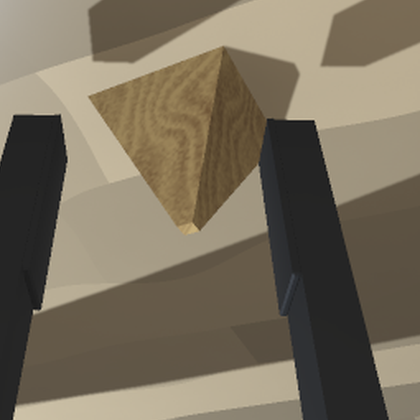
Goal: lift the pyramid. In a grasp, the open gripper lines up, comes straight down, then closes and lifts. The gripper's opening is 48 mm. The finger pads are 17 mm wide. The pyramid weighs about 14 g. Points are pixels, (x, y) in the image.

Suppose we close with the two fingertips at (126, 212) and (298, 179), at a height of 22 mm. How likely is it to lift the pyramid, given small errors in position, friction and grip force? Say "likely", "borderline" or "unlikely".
borderline
